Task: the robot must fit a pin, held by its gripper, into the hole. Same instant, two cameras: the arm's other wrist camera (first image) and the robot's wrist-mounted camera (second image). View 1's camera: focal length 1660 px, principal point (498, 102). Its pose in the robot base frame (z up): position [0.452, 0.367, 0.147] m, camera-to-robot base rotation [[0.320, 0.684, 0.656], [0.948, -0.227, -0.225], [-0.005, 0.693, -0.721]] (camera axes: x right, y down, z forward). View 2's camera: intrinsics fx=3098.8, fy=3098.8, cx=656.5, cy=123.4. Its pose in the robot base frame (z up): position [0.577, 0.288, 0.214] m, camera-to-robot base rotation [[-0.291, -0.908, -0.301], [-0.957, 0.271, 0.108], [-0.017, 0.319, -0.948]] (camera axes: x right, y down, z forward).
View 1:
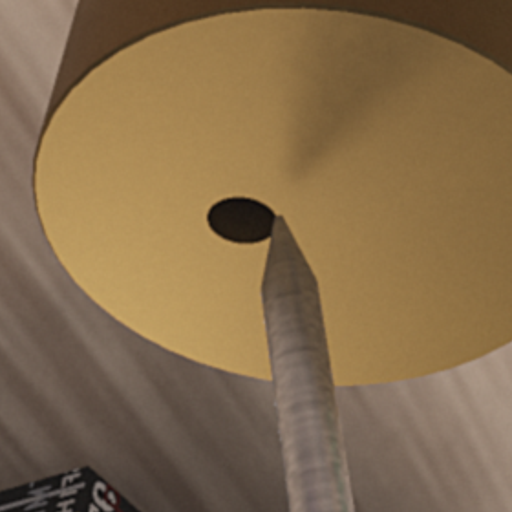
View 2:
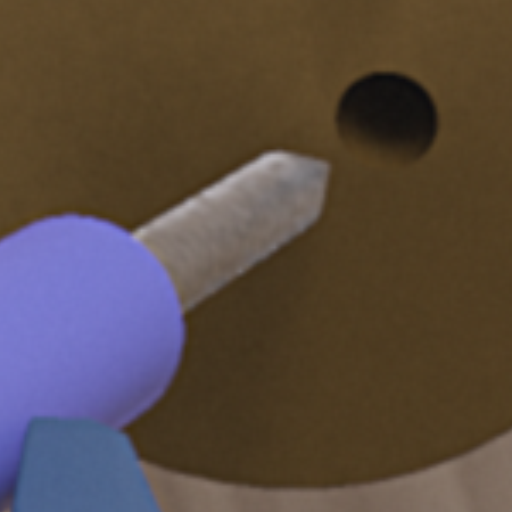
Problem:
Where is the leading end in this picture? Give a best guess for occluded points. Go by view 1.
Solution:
(278, 217)

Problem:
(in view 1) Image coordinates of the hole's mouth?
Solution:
(242, 220)

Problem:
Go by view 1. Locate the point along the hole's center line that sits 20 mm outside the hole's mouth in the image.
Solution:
(207, 446)

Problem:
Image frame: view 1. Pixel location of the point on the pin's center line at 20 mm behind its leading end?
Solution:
(314, 461)

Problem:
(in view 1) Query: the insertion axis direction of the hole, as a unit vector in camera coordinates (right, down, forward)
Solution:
[0.01, -0.69, 0.72]

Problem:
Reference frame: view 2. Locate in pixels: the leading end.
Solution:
(323, 168)

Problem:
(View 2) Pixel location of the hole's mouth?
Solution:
(386, 120)

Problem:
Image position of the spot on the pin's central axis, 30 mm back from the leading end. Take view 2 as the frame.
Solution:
(92, 314)

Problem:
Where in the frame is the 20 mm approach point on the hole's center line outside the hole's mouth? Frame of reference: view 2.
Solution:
(342, 261)

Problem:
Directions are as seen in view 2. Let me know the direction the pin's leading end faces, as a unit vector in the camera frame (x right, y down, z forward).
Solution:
[0.22, -0.19, 0.96]

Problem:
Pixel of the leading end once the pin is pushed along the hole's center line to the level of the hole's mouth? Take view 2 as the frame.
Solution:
(326, 157)

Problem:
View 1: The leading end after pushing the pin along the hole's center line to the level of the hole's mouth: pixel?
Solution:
(281, 201)

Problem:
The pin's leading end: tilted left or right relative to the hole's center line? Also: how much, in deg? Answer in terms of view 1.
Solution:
left, 12.9°

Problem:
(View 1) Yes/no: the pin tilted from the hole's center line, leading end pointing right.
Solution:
no

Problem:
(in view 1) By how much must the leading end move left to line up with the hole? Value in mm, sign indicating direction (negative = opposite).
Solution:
2.6

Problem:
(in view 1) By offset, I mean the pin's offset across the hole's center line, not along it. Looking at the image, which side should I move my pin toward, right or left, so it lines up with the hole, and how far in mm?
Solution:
Left, 2.6 mm

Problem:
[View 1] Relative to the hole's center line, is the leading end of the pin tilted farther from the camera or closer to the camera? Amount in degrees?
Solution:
closer, 4.6°

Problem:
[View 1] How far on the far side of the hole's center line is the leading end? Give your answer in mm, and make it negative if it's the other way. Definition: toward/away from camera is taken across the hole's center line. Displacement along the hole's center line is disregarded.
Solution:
-2.7

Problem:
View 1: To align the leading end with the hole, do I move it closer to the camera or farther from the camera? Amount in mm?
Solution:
farther, 2.7 mm
